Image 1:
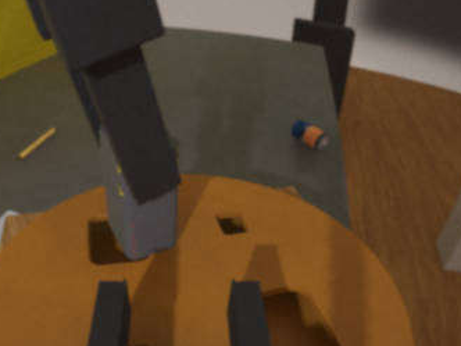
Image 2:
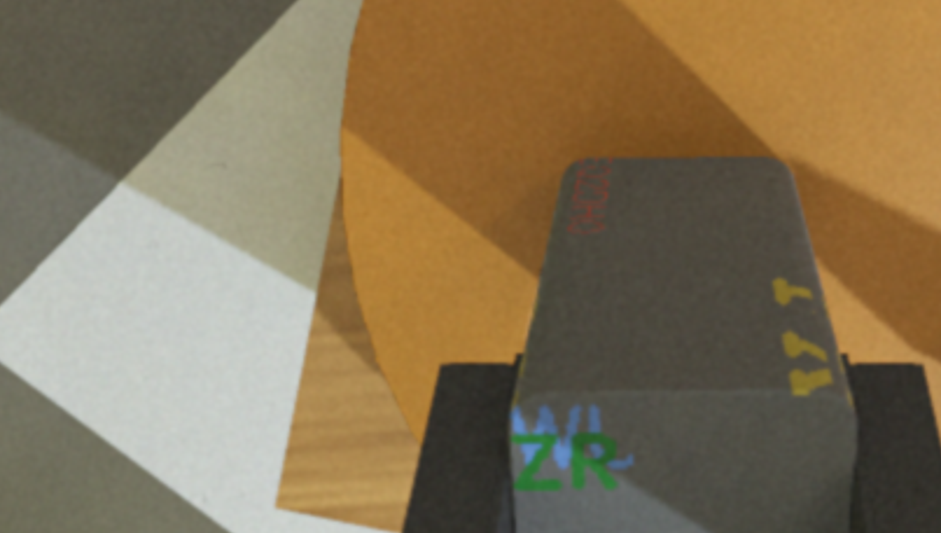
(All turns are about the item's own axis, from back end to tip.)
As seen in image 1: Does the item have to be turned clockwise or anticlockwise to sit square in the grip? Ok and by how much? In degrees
0°
